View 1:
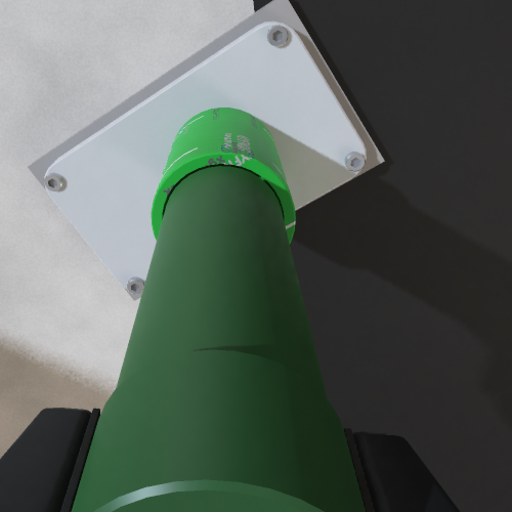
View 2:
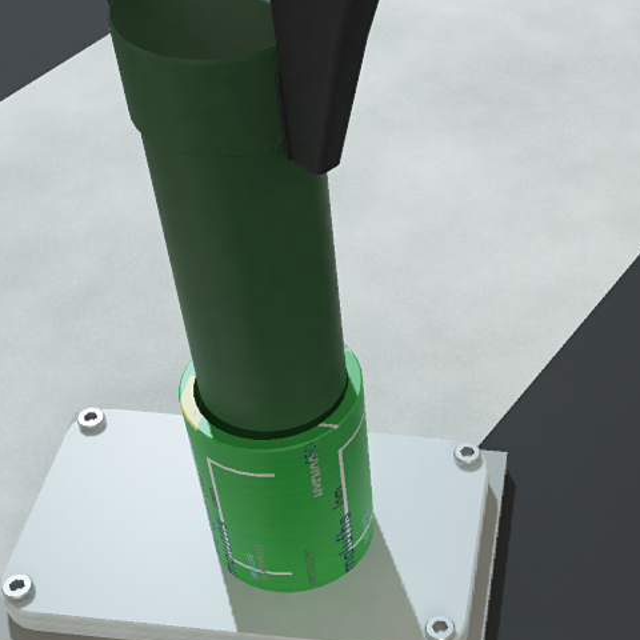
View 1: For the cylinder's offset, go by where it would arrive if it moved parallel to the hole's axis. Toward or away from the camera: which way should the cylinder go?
Away from the camera

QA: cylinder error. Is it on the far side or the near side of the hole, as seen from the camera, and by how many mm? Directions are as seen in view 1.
Near side, 0.6 mm

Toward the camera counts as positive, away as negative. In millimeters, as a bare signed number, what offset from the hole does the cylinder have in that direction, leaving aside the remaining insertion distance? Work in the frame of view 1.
0.6
